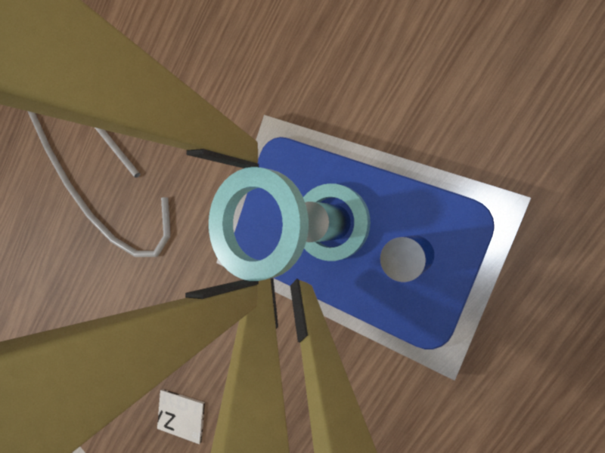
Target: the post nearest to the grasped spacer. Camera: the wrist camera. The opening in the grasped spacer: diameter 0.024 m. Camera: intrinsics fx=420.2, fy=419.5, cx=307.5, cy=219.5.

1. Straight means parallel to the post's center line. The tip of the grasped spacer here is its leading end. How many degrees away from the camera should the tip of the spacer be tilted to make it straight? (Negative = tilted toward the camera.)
7.0°
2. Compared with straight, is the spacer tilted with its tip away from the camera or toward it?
It's tilted with its tip toward the camera.
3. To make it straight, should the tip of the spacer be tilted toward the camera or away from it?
The tip should be tilted 7.0° away from the camera.
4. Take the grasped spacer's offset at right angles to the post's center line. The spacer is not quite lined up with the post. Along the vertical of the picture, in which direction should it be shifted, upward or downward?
Upward
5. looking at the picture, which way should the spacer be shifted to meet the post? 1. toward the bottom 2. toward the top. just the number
2
